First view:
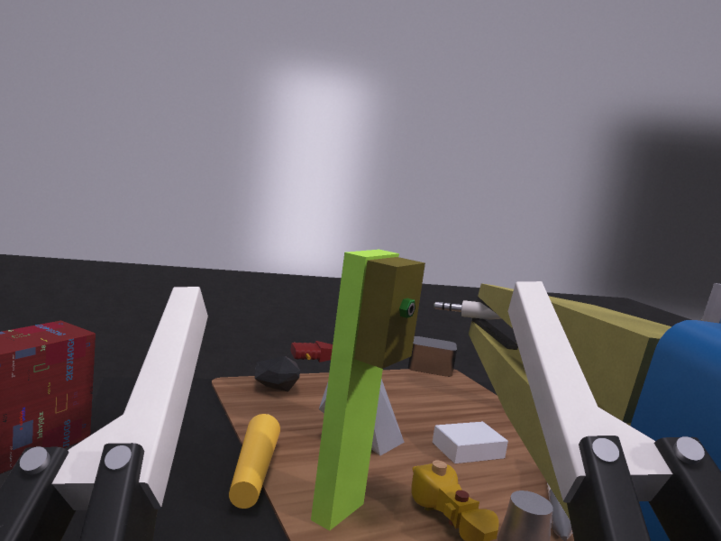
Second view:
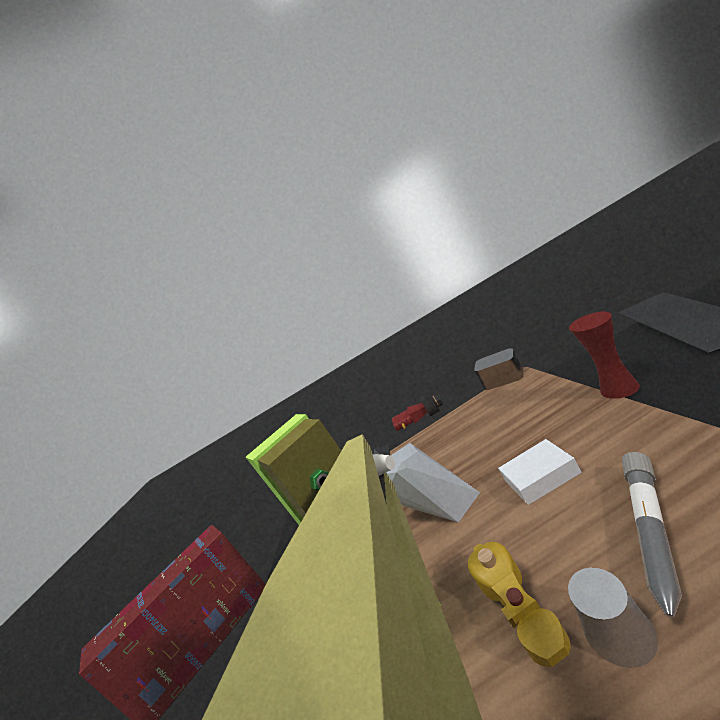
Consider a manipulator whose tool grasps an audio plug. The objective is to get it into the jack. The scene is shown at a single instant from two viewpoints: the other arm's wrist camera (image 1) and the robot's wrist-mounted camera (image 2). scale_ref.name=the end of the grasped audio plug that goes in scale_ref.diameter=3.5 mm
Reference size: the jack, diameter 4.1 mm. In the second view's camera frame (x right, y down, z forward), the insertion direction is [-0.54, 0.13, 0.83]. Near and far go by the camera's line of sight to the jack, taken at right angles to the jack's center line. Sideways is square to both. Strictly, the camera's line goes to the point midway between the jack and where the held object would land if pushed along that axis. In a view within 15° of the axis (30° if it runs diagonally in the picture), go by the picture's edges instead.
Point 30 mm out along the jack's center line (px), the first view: (467, 324)
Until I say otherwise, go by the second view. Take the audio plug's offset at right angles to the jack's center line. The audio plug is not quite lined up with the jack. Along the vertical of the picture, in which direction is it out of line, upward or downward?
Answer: Upward
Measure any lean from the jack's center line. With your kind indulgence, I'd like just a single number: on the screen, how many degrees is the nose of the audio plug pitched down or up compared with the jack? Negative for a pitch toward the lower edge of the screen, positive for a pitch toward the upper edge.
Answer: -15°
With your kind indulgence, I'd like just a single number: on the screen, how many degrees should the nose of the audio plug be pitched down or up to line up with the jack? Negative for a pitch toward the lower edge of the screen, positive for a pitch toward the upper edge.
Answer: +15°
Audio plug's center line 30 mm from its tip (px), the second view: (382, 463)
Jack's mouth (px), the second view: (323, 481)
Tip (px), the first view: (434, 305)
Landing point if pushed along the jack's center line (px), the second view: (324, 468)
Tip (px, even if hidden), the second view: (335, 471)
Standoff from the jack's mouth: 10.2 mm
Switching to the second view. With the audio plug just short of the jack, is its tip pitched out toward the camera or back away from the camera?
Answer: Out toward the camera
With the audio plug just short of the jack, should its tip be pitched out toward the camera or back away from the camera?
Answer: Back away from the camera
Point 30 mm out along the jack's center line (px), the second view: (358, 494)
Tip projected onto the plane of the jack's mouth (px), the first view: (416, 300)
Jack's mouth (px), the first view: (411, 309)
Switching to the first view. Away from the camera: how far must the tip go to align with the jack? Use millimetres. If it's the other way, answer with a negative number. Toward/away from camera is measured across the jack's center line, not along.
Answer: -2.8
